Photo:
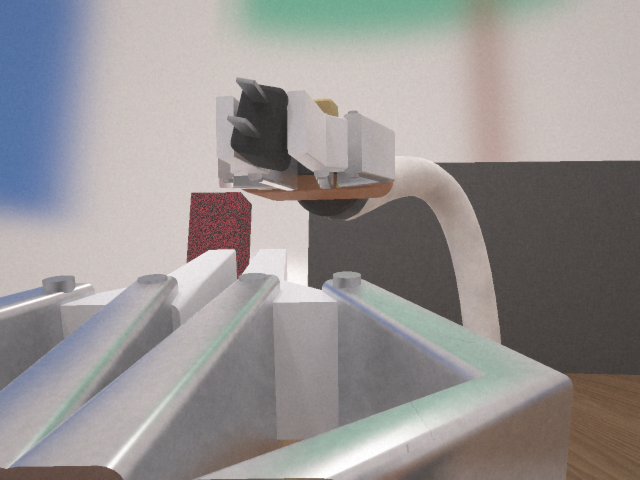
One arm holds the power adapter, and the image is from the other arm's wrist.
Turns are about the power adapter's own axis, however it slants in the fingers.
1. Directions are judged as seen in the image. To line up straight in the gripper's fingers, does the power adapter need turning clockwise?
no
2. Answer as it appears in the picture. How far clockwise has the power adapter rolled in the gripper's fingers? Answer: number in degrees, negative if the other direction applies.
+13
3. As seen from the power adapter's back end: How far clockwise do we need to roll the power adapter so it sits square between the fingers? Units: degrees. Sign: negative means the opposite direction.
+13
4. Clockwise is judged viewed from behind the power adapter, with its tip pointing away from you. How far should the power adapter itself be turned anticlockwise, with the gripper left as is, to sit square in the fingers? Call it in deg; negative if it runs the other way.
-13
